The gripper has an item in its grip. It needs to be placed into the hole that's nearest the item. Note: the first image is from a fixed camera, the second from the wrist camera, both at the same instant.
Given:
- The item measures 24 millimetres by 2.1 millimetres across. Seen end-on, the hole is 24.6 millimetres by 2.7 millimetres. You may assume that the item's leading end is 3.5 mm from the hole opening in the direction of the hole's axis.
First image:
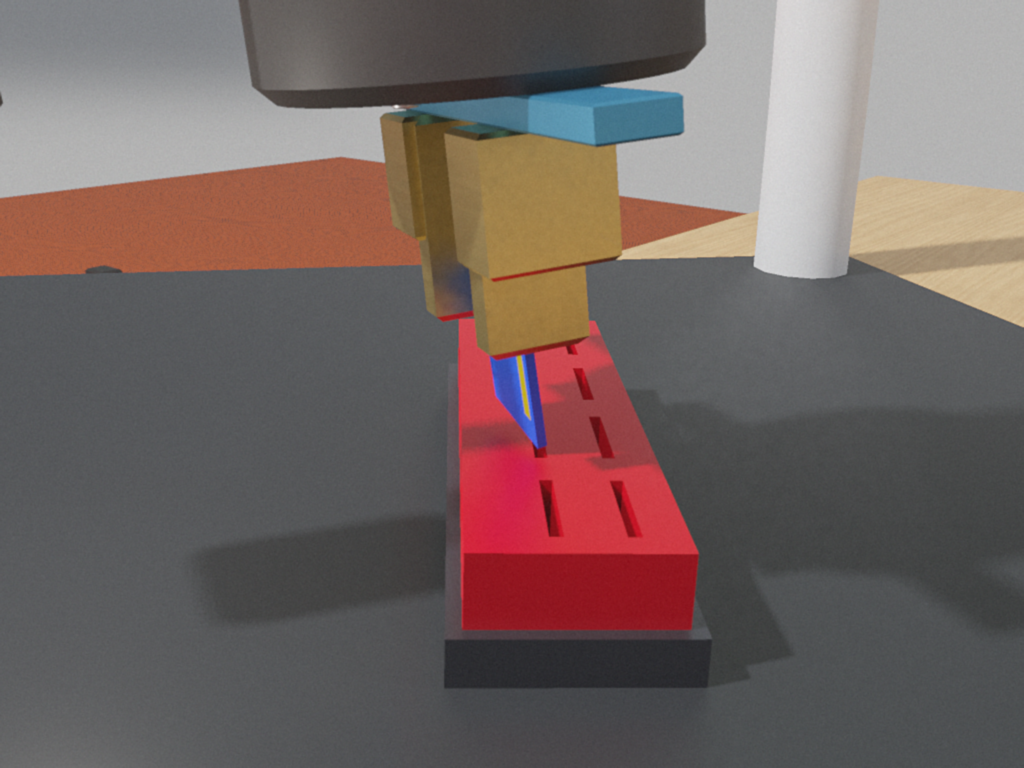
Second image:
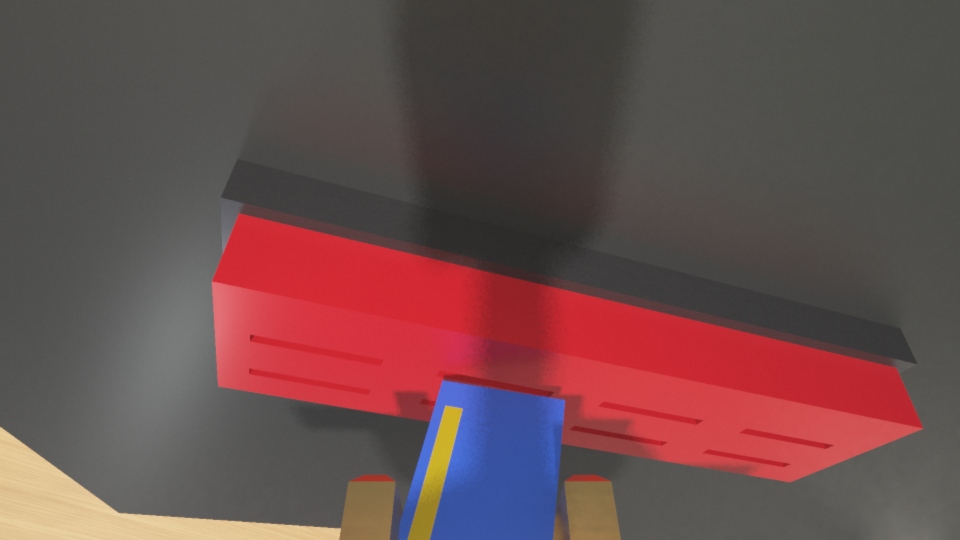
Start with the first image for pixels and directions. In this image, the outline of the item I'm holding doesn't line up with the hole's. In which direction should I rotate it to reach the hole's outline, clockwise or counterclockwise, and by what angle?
Clockwise, 19°.
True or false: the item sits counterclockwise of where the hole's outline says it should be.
True.
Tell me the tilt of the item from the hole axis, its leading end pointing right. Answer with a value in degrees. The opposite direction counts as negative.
9
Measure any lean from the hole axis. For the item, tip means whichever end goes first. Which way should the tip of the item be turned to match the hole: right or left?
Left
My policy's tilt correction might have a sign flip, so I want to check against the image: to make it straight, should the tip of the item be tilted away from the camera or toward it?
The tip should be tilted toward the camera.
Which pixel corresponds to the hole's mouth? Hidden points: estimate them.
(537, 435)
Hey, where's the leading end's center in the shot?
(520, 420)
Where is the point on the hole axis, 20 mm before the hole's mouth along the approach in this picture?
(540, 347)
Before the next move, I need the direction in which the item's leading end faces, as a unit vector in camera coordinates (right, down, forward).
[0.13, 0.85, 0.52]
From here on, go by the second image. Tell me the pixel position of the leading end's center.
(502, 392)
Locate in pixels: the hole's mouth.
(496, 384)
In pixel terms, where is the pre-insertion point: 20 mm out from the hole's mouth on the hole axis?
(494, 484)
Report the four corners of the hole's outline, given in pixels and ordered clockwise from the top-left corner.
(439, 370), (554, 392), (549, 397), (436, 376)
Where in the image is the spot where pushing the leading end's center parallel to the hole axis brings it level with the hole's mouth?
(503, 376)
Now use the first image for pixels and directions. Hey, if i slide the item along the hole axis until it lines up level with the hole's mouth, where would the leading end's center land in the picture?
(520, 435)
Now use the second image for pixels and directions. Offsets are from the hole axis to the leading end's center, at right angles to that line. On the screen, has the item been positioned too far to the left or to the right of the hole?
It has been positioned too far to the right.
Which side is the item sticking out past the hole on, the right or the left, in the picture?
right
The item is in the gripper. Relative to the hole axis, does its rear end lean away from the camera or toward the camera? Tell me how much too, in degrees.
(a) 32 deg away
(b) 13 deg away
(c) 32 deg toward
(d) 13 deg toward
d
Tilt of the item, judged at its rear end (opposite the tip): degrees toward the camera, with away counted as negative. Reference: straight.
13°
